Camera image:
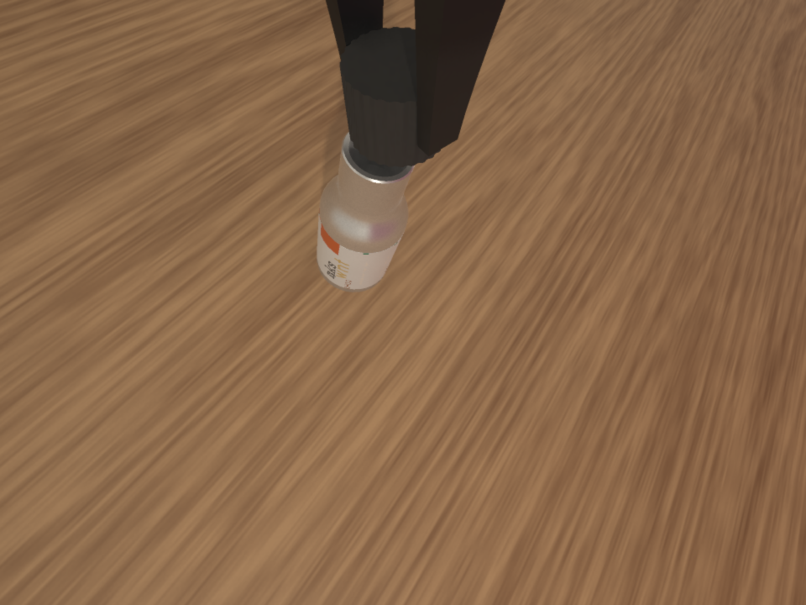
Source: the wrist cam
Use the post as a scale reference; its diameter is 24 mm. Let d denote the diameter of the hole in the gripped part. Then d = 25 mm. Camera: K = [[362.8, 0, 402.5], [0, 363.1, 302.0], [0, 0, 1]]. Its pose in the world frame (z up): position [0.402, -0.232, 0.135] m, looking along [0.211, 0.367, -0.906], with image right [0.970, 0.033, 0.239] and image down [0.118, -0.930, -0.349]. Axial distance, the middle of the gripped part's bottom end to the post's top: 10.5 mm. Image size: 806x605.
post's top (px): (379, 151)
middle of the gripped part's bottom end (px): (398, 130)
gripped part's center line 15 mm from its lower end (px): (398, 80)
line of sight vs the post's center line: 44°
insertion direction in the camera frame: [-0.24, 0.35, 0.91]
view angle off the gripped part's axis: 50°
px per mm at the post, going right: 3.2
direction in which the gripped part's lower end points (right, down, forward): [-0.02, 0.41, 0.91]
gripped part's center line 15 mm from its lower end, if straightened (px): (411, 84)
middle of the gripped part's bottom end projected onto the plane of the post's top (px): (391, 155)
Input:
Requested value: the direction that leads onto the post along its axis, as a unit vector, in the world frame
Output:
[0.00, 0.00, -1.00]
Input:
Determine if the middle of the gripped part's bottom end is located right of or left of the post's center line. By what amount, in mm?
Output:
right, 3.8 mm
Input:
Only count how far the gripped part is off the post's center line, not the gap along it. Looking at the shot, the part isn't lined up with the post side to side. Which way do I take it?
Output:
Left
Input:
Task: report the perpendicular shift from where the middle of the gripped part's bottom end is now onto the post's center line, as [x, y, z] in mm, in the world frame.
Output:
[-3.8, 0.7, 0.0]
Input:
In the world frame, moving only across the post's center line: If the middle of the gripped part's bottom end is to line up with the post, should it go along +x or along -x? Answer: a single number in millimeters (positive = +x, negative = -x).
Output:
-3.8
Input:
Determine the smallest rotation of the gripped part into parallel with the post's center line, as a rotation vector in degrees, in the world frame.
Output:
[3, 13, 0]
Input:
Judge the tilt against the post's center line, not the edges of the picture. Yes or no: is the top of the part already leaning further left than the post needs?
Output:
yes
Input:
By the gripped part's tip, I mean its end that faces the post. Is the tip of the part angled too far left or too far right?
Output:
Too far right
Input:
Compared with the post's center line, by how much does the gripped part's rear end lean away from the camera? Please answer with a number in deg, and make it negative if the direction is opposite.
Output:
1
